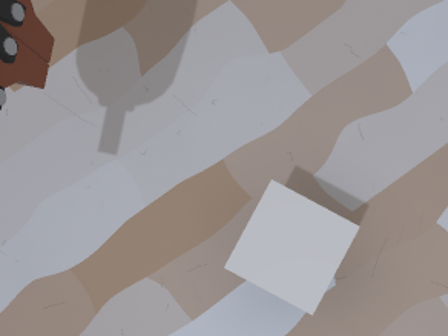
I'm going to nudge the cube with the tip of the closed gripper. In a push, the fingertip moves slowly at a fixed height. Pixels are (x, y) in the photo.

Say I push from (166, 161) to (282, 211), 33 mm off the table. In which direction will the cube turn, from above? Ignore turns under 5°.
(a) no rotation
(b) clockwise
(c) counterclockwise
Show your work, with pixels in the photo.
In the photo, it goes mostly right.
The center of mass is at (295, 250).
The push's line passes above the center of mass.
Pushing right, above the center of mass, turns it clockwise.
Answer: b
